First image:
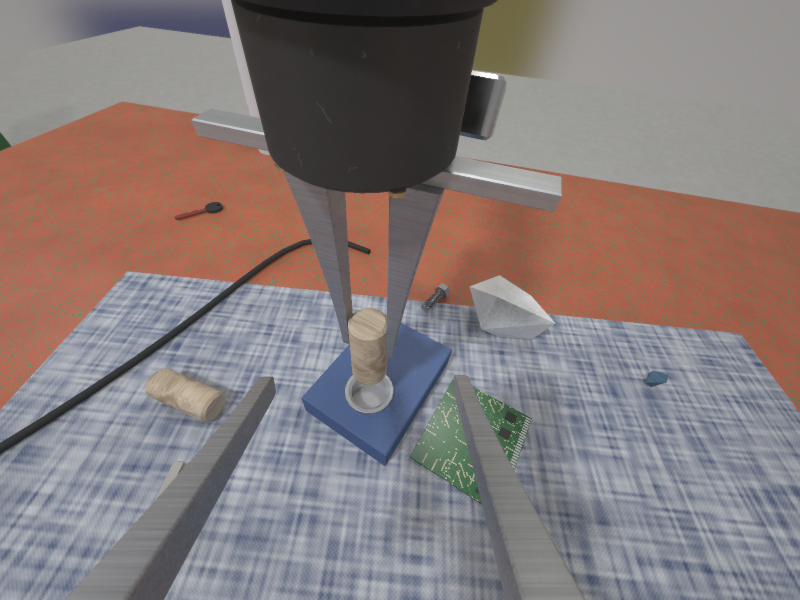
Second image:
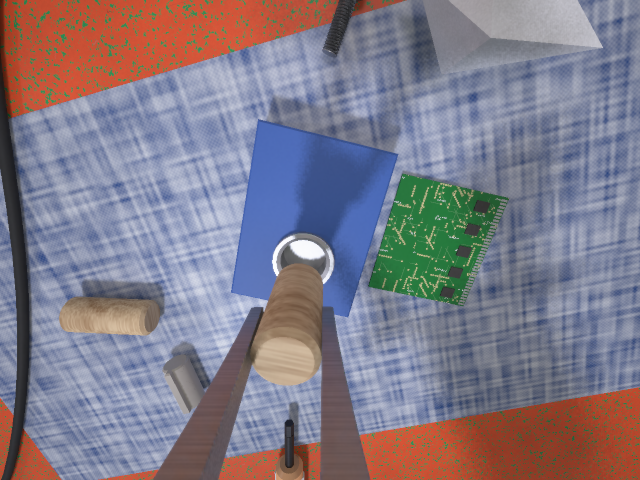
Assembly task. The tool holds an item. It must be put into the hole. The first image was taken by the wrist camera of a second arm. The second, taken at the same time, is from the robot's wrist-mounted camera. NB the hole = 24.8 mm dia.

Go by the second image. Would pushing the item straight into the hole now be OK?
Yes. It's lined up and straight, so push it straight in.
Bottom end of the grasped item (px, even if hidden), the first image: [369, 371]
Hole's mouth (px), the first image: [369, 389]
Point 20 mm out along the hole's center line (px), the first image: [369, 374]
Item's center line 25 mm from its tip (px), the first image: [369, 349]
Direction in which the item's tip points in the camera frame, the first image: [-0.04, 0.67, 0.74]
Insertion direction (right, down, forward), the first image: [-0.05, 0.67, 0.74]
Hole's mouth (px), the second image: [303, 263]
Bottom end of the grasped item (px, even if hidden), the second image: [299, 283]
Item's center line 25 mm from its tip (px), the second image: [293, 313]
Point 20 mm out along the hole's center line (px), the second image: [300, 280]
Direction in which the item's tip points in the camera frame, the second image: [0.02, -0.32, 0.95]
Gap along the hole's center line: 2.38 cm
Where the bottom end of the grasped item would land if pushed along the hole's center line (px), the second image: [303, 263]
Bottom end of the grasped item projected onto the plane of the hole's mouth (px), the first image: [369, 389]
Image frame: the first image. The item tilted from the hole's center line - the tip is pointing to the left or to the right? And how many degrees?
0.5 degrees right
